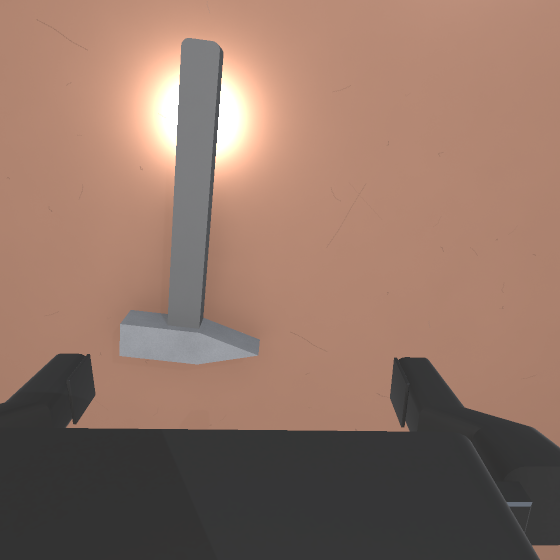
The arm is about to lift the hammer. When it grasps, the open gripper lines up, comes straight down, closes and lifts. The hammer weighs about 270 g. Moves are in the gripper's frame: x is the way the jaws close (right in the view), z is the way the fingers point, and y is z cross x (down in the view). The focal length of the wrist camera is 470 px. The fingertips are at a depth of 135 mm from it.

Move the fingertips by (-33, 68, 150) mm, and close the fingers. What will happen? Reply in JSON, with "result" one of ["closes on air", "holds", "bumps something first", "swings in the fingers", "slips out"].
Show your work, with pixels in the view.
Open fingertips: (142, 344) and (277, 345)
Their height above the table: 8 mm
Way in: a finger hits the hammer at (135, 344).
Answer: {"result": "bumps something first"}

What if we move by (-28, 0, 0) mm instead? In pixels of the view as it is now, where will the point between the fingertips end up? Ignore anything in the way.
(146, 375)

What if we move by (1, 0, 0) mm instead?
(246, 376)
